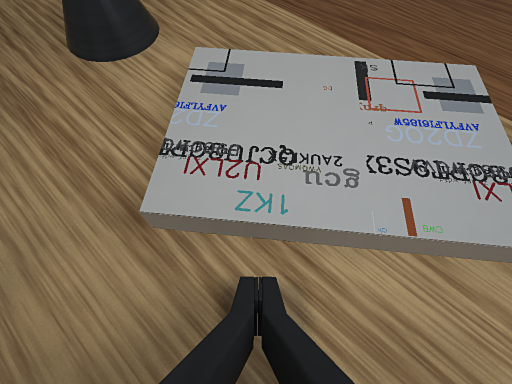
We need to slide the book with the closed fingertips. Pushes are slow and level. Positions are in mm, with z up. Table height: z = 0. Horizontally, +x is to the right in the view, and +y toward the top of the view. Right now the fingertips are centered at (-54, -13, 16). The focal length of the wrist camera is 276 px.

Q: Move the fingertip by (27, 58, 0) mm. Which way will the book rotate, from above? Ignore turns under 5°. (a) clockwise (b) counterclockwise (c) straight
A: c

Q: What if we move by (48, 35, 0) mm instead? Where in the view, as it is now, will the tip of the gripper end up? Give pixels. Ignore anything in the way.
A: (358, 215)

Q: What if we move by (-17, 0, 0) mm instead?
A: (216, 292)

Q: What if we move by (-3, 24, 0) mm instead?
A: (251, 237)

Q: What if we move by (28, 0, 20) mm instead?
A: (338, 283)
